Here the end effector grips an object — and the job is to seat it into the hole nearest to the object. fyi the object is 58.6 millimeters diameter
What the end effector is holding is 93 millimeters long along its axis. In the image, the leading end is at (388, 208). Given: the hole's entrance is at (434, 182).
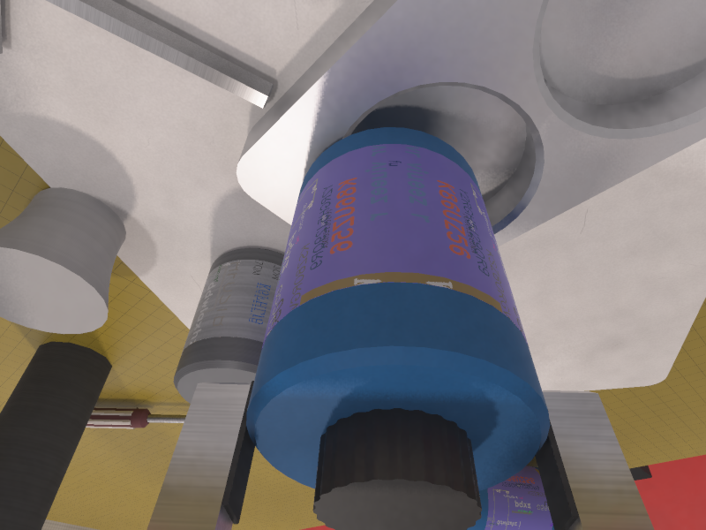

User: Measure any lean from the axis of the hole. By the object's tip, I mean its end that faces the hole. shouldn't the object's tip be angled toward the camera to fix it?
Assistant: yes
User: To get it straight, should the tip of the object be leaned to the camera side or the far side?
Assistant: Lean it 6° to the camera side.
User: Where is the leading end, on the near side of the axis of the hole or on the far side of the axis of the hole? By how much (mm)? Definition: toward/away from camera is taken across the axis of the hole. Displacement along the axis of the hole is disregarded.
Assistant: Far side, 6.7 mm
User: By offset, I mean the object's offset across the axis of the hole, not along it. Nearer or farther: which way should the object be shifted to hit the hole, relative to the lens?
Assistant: Nearer
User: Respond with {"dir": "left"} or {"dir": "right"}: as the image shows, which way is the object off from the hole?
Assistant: {"dir": "left"}
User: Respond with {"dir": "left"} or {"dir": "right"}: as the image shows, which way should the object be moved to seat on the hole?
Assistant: {"dir": "right"}
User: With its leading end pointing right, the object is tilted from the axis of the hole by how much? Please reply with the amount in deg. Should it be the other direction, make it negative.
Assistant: -1
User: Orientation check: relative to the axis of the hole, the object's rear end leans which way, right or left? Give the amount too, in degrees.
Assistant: Right, 1 degree
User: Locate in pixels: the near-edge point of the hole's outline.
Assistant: (433, 90)
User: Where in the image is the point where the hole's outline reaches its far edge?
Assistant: (436, 248)
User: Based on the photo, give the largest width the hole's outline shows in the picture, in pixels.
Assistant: 201 px
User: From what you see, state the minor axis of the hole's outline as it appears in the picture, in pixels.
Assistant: 156 px
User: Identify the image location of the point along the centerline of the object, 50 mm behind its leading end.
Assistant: (391, 325)
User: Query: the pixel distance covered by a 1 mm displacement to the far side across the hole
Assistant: 2.5
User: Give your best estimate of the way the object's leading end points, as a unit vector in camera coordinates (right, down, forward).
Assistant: [0.04, -0.67, 0.74]
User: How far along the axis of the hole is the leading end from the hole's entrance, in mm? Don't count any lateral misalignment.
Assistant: 3.2 mm
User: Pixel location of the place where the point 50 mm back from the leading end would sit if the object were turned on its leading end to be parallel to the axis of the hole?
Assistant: (390, 339)
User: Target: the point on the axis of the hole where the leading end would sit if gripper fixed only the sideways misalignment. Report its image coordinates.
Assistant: (435, 188)
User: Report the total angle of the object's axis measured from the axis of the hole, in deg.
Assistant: 6 degrees
